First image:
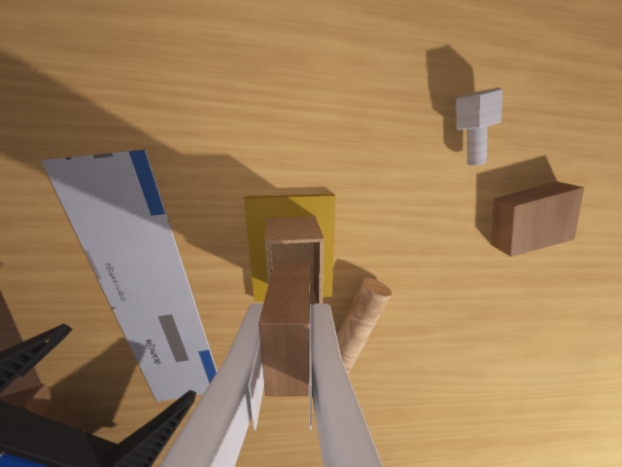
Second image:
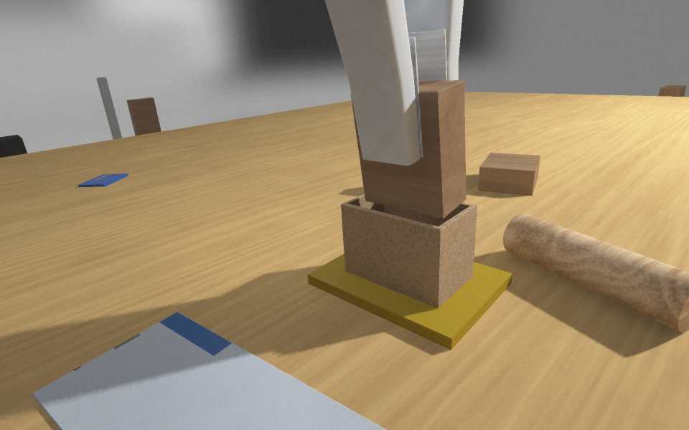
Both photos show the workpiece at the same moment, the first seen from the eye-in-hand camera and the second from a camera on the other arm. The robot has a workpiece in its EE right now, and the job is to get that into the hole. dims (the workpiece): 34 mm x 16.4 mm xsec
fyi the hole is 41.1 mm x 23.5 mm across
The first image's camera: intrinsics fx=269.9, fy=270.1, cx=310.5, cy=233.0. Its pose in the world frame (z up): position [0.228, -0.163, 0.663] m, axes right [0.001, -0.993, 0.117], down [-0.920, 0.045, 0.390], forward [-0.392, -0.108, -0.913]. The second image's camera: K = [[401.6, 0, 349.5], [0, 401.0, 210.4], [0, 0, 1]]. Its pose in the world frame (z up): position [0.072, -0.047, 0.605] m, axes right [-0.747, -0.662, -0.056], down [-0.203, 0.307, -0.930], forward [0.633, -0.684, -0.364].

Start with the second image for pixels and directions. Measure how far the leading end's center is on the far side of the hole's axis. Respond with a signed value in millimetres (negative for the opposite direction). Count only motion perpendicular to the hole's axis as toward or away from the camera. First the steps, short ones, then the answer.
The second image: leading end at (413, 201), hole at (406, 204)
The first image: leading end at (293, 291), hole at (295, 280)
Let g be the gap along the axis, d the offset away from the second image's camera, and s the offset to the right in the second image
s ≈ 2.7 mm
In the second image it looks 1.3 mm out along the axis: 0.94 g + 0.35 d = 1.3
In the first image it looks -1.8 mm across the axis (right is positive): 0.87 d + 0.49 s = -1.8
Solving: g = 2.7 mm, d = -3.6 mm
=> -3.6

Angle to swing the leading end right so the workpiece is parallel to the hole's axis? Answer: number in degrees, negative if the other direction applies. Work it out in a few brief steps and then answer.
Leading end at (413, 201)
10 mm back along its center line: (412, 176)
If it were straight, that would be at (414, 175)
The difference has a component of 2.0 px left
At about 2.77 px/mm, that's 2.0 / 2.77 = 0.7 mm
Its rear end leans asin(0.7 / 10) = 4° that way, so its leading end points right
=> -4

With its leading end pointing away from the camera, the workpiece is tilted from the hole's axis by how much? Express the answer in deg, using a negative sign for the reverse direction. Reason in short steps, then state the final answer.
If it were straight, the workpiece would be seen about 70° from end-on
It's seen about 65° from end-on
Its rear end leans 70 - 65 = 5° closer to the camera, so its leading end points farther from the camera
=> 5
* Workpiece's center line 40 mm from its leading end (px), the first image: (286, 357)
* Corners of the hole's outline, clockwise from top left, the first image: (269, 244), (319, 241), (318, 312), (273, 316)
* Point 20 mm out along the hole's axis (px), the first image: (298, 306)
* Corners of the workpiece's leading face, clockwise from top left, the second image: (367, 201), (390, 186), (464, 200), (442, 218)
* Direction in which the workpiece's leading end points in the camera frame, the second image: [0.14, 0.89, 0.44]
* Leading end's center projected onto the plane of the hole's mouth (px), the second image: (413, 207)
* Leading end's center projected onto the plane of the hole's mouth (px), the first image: (292, 288)

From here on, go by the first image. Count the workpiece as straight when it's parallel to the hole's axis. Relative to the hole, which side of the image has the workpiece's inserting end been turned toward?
Right

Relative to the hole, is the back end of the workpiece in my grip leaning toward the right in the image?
No
